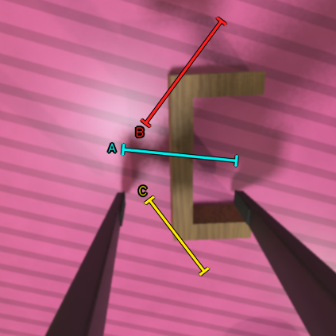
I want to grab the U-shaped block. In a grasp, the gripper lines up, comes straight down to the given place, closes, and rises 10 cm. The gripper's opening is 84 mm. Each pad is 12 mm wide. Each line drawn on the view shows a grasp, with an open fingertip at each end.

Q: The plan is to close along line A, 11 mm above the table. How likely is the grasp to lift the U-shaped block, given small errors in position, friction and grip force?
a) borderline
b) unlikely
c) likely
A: c
